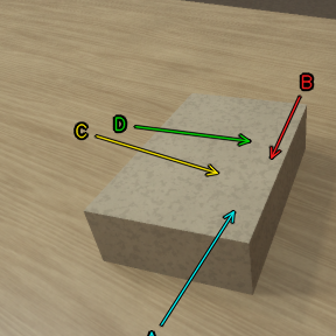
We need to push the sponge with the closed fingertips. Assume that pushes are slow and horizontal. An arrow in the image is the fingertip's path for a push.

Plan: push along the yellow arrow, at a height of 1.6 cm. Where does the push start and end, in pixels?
From [96, 136] to [217, 173]

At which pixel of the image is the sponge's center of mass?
[216, 173]

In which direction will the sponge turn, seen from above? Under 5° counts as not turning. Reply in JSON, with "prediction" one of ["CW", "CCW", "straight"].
{"prediction": "straight"}
